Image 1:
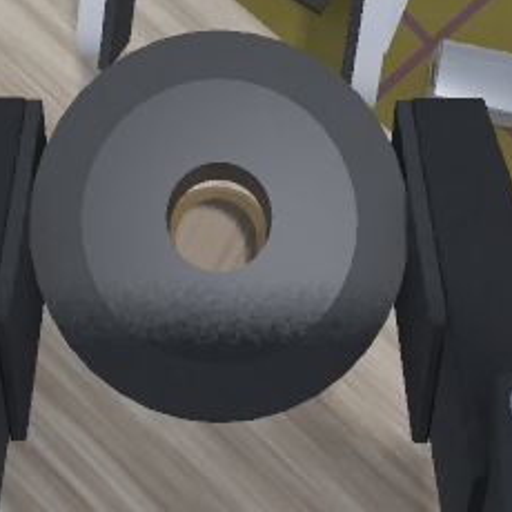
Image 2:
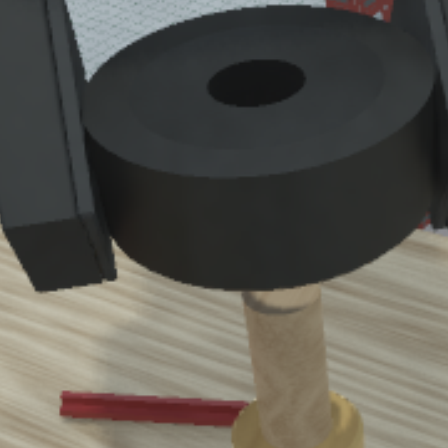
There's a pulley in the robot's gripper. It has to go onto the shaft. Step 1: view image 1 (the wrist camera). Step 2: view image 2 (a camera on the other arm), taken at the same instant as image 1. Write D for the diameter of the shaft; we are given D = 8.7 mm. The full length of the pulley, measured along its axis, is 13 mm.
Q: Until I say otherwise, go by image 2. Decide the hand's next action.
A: It's lined up and straight, so guide it straight on.
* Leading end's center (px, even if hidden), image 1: [218, 229]
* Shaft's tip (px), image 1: [216, 240]
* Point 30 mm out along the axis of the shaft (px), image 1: [218, 210]
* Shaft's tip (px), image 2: [281, 290]
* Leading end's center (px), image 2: [269, 197]
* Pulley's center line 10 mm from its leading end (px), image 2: [259, 108]
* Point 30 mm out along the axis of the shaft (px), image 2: [250, 27]
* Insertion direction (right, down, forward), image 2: [0.08, 0.70, 0.71]
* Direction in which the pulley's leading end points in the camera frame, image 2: [0.08, 0.70, 0.71]
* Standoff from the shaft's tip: 0.0119 m
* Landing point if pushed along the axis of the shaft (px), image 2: [280, 291]
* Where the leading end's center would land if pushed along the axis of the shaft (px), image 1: [217, 239]
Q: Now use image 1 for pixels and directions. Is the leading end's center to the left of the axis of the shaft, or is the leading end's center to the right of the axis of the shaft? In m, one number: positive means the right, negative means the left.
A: 0.0001
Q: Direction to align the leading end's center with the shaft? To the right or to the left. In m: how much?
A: Left, 0.0001 m
